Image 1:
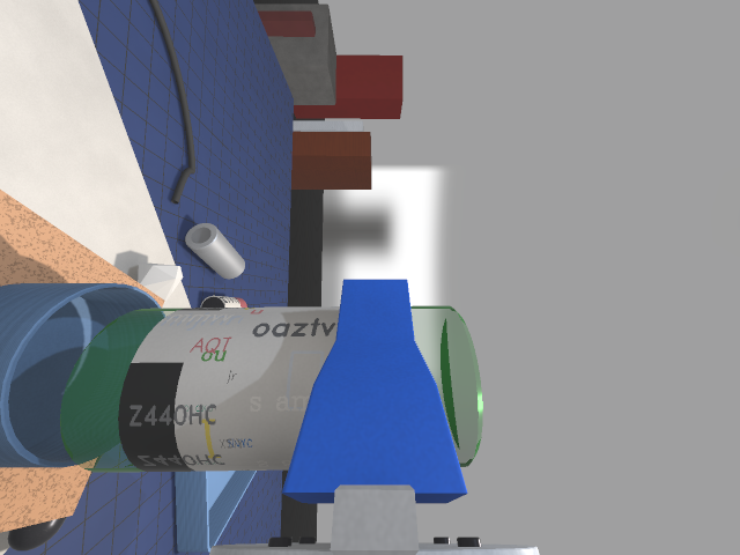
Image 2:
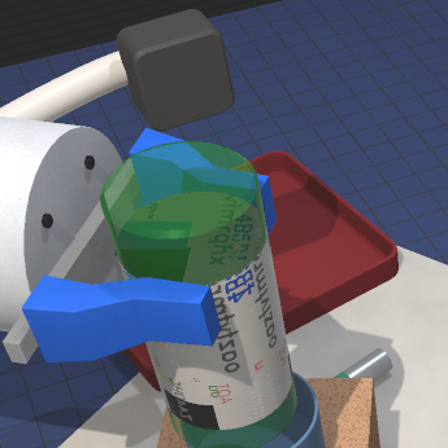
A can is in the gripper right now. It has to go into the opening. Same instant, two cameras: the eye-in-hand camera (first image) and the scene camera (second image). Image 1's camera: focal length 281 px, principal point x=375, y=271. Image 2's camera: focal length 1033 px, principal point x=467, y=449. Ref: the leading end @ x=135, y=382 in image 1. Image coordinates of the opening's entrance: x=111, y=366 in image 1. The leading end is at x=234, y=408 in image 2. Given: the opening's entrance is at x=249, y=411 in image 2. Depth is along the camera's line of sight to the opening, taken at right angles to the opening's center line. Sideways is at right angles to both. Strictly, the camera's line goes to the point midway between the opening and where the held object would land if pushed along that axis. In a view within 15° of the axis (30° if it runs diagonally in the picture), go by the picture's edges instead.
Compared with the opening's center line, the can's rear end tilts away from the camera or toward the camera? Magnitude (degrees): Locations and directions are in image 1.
0 deg

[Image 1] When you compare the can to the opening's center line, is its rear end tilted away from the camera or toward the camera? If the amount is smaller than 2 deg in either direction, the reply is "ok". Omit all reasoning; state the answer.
ok

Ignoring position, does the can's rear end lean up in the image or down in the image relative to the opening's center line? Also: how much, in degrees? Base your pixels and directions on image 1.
up, 1 deg

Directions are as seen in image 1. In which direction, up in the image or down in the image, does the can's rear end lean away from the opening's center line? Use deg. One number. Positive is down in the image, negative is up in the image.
-1

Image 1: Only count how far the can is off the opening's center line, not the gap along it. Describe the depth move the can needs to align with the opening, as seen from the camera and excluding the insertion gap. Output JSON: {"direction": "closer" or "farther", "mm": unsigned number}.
{"direction": "closer", "mm": 3.5}

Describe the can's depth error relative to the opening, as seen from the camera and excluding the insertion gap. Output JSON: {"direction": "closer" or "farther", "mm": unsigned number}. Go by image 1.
{"direction": "farther", "mm": 3.5}

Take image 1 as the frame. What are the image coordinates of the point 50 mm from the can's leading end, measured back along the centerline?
x=274, y=380

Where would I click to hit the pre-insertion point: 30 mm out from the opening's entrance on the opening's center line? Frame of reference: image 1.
x=196, y=366

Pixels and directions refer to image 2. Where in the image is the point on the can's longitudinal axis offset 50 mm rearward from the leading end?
x=213, y=324

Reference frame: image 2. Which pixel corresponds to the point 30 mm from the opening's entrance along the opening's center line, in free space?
x=237, y=364

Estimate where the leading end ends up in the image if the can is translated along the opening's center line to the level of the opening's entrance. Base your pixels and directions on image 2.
x=237, y=419

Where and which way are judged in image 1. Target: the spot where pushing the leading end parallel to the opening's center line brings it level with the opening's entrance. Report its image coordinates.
x=115, y=382

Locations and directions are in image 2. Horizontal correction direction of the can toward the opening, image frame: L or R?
R

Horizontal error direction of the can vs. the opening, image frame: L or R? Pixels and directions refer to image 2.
L
